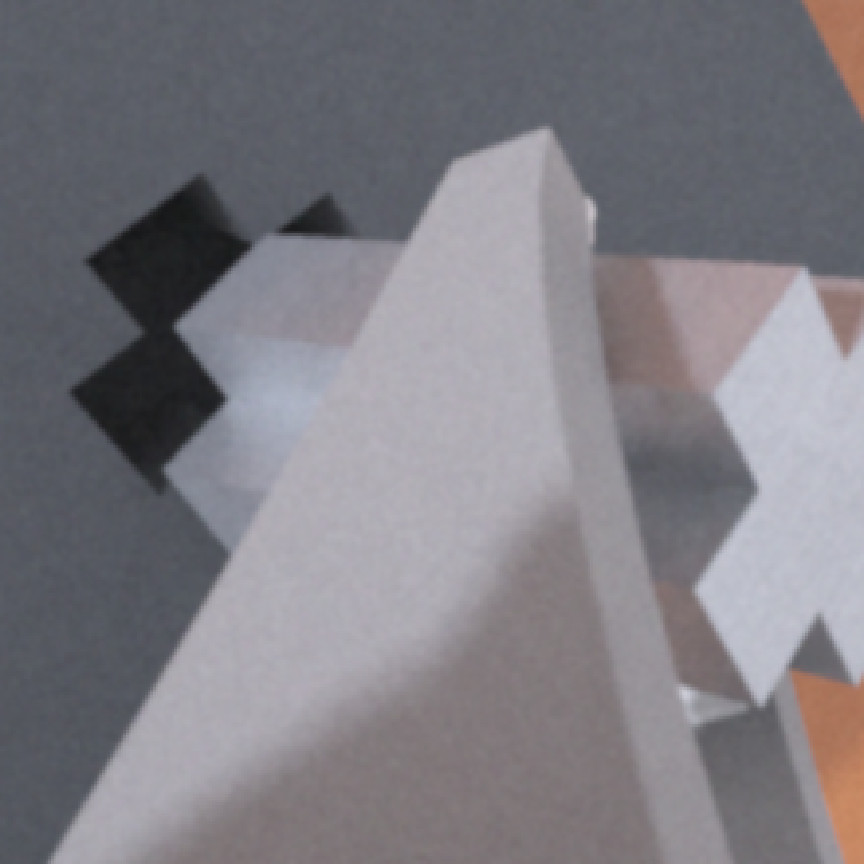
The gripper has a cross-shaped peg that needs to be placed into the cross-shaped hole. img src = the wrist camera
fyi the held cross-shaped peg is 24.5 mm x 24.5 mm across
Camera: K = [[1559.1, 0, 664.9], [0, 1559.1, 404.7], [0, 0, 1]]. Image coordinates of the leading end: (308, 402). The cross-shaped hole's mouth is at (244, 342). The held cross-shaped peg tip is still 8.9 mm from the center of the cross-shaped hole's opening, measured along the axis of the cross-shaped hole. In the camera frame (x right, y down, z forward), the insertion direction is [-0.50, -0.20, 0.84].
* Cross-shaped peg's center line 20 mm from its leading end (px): (494, 432)
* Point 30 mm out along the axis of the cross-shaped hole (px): (372, 422)
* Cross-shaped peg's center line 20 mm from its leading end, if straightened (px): (401, 463)
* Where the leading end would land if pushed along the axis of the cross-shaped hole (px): (274, 380)
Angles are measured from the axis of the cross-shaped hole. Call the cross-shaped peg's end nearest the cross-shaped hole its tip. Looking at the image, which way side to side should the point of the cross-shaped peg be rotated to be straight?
Right
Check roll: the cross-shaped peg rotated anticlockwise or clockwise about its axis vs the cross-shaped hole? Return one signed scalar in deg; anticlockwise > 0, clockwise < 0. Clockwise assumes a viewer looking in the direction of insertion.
0.0
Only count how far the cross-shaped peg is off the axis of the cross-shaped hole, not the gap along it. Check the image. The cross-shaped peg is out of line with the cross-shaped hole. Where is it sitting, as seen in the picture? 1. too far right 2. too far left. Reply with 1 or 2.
1
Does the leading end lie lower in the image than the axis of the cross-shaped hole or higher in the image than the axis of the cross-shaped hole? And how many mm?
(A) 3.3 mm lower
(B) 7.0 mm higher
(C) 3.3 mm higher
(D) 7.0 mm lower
A
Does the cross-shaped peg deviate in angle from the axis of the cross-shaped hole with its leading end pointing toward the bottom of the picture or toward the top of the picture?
Down
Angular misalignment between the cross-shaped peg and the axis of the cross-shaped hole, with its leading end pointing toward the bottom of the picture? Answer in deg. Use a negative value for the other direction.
2.5
